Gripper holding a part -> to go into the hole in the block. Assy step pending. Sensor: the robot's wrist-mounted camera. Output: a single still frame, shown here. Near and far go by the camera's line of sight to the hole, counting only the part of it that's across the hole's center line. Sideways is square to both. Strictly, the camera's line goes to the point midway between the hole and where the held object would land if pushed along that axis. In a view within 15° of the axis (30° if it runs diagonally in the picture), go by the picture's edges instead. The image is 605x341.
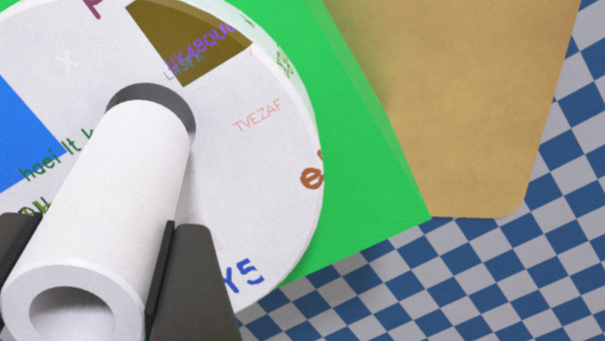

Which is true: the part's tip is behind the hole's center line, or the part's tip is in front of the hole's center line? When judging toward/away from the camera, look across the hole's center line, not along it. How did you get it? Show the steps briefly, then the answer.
Tip at [143, 143], hole at [149, 126]
Gap along the axis ≈ 6.5 mm
Pushed straight in, it lands at [147, 132]
Its miss has a component of 6.2 px away from the viewer
Scale that way ≈ 3.36 px/mm
Offset = 6.2 / 3.36 = 1.8 mm
=> behind

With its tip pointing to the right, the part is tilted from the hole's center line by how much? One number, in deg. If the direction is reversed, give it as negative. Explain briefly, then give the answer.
Tip at [143, 143]
50 mm back along its center line: [90, 275]
If it were straight, that would be at [85, 274]
The difference has a component of 4.8 px to the right
At about 5.8 px/mm, that's 4.8 / 5.8 = 0.8 mm
Its rear end leans asin(0.8 / 50) = 1° that way, so its tip points to the left
=> -1

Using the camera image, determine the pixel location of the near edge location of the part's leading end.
[160, 104]

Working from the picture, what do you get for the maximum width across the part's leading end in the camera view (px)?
95

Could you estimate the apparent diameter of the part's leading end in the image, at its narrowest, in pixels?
81

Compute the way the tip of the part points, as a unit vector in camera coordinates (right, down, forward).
[0.04, -0.48, 0.88]

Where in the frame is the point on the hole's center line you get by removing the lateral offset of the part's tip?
[144, 137]
